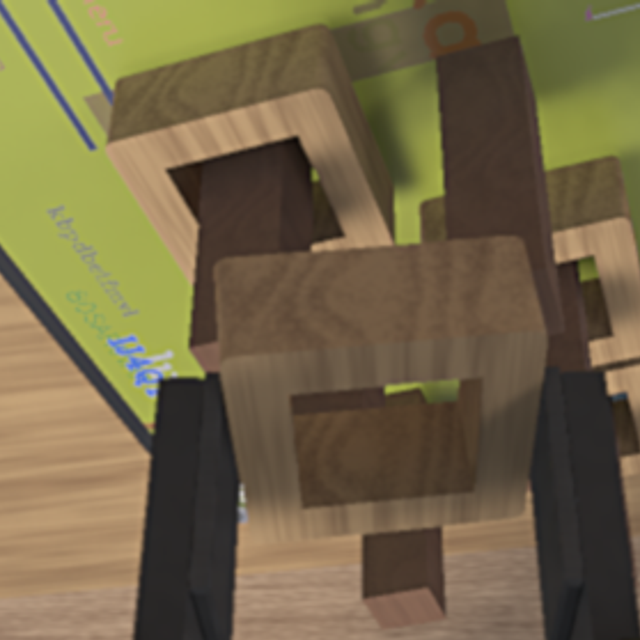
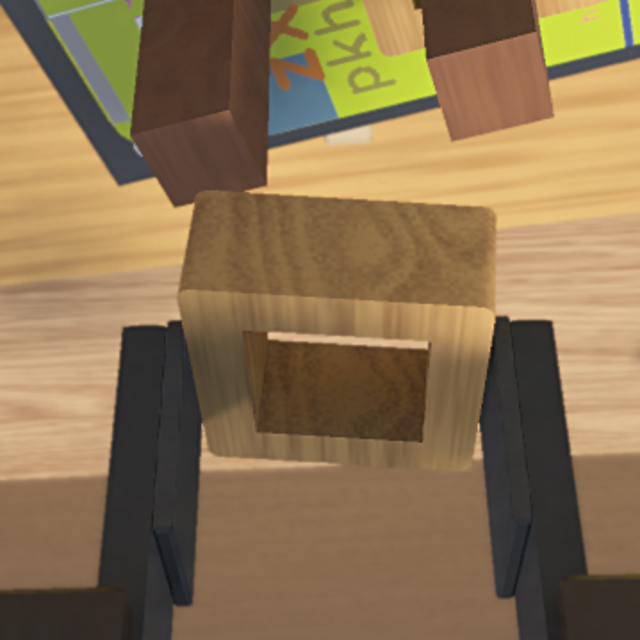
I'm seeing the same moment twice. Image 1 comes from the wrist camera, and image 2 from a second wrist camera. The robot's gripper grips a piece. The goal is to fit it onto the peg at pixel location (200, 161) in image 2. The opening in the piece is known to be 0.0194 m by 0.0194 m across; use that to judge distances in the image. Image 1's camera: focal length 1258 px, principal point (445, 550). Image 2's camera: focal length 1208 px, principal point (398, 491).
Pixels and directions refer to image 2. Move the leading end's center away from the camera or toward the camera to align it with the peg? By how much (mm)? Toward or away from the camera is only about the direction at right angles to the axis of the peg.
Toward, 7 mm

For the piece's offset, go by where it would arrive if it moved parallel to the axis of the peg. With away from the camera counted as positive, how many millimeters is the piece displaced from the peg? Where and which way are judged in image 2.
7 mm

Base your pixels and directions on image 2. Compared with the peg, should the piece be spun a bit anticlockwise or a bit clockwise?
anticlockwise

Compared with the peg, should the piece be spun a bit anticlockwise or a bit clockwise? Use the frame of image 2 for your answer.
anticlockwise

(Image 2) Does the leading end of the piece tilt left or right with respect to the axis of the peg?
Right

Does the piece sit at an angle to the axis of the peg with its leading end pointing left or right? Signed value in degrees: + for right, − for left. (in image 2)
5.4

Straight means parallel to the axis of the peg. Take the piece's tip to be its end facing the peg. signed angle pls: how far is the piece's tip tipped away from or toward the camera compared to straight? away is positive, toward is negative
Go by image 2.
-2.3°

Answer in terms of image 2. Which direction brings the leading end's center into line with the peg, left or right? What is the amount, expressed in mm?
Left, 17 mm
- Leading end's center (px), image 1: (374, 351)
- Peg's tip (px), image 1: (508, 311)
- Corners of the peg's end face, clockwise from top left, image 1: (449, 290), (545, 268), (564, 332), (473, 351)
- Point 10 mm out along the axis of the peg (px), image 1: (514, 375)
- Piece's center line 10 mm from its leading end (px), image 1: (384, 421)
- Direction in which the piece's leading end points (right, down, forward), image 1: [-0.14, -0.83, 0.54]
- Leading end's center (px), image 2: (347, 293)
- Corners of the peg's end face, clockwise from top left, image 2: (129, 135), (229, 110), (267, 186), (174, 208)
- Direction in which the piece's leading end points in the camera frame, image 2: [0.05, -0.87, 0.50]
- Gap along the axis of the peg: 13 mm
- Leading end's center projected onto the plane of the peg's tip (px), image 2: (345, 210)
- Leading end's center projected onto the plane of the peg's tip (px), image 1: (372, 265)
